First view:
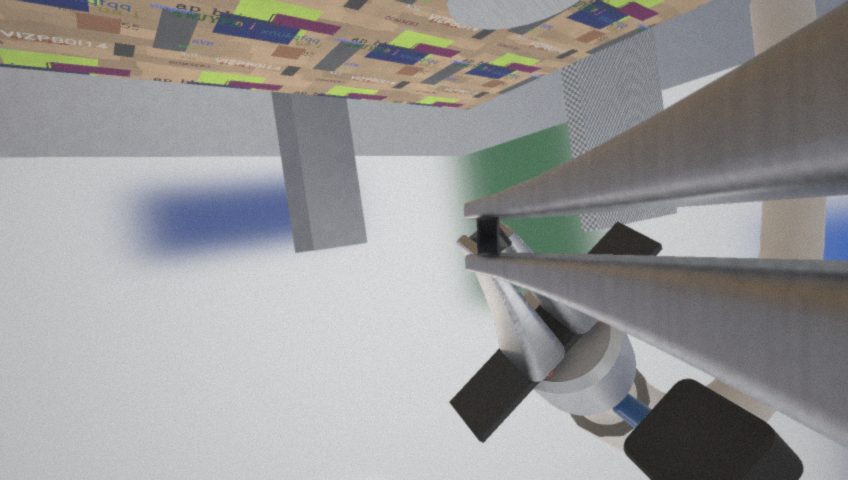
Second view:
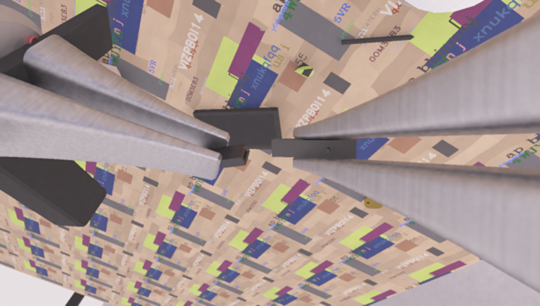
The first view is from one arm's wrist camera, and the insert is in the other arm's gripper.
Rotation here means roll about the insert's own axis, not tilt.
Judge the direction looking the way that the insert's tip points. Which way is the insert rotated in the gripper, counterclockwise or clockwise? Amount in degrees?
counterclockwise, 7°

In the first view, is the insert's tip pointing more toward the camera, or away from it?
toward

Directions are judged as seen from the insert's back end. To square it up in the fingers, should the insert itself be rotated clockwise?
yes

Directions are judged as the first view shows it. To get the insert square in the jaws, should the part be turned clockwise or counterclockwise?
counterclockwise
